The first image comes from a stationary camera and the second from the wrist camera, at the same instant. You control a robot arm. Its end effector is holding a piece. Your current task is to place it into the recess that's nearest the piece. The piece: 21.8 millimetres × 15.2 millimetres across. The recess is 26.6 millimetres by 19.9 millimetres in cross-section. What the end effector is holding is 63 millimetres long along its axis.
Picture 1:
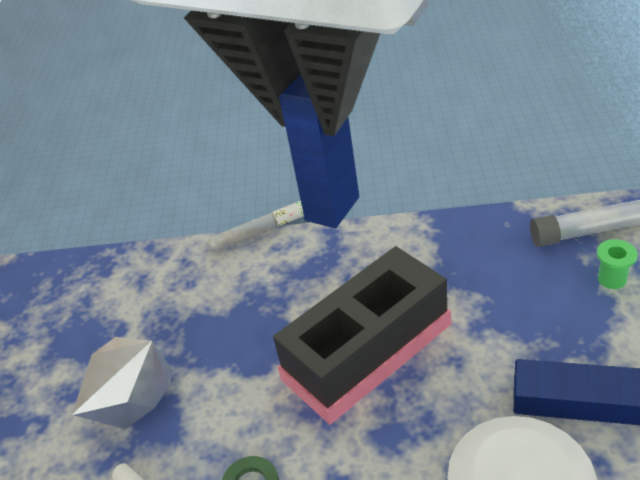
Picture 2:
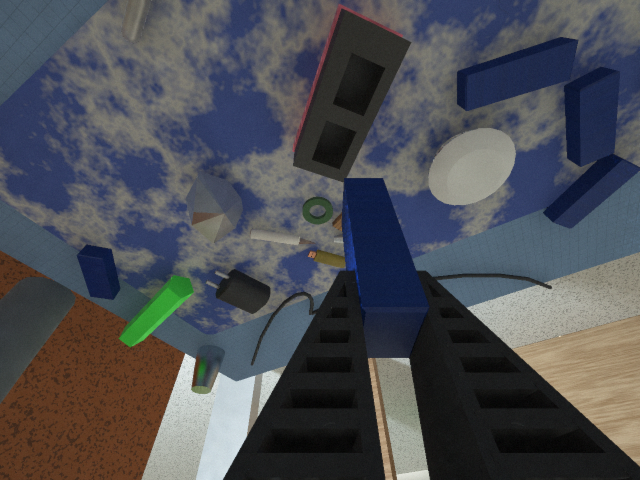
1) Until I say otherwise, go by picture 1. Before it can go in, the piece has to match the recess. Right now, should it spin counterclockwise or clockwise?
clockwise

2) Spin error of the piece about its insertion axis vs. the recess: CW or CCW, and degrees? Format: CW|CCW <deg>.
CCW 21

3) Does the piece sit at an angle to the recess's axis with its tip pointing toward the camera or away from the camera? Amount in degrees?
toward, 1°

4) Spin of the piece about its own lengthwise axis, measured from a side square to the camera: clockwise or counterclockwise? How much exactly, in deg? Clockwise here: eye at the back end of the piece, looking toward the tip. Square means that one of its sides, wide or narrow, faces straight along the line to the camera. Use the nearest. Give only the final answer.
clockwise, 34°

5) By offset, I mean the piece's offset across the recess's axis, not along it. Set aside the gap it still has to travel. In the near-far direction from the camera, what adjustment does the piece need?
Move it nearer the camera.
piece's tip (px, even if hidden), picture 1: (332, 210)
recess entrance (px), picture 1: (331, 332)
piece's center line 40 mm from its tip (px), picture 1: (319, 132)
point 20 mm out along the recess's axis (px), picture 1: (326, 305)
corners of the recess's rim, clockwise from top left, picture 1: (298, 337), (338, 307), (365, 328), (324, 359)
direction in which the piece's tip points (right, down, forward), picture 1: [0.14, 0.73, 0.66]
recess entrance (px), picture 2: (333, 146)
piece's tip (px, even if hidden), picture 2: (360, 201)
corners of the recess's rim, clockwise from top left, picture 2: (326, 120), (356, 131), (339, 169), (311, 159)
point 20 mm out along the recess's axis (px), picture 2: (335, 160)
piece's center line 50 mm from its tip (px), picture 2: (380, 296)
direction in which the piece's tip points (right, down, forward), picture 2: [0.00, -0.64, 0.77]
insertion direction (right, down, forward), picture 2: [-0.02, -0.65, 0.76]
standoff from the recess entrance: 75.9 mm
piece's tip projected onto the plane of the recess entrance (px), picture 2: (344, 133)
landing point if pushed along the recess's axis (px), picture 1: (350, 325)

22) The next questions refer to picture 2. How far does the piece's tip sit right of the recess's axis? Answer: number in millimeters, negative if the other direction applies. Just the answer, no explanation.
8.1

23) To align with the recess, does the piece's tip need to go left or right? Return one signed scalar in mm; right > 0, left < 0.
-8.1

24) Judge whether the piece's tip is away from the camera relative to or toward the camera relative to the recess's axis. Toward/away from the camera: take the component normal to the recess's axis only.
toward

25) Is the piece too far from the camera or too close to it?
Too close to the camera, by 6.1 mm.
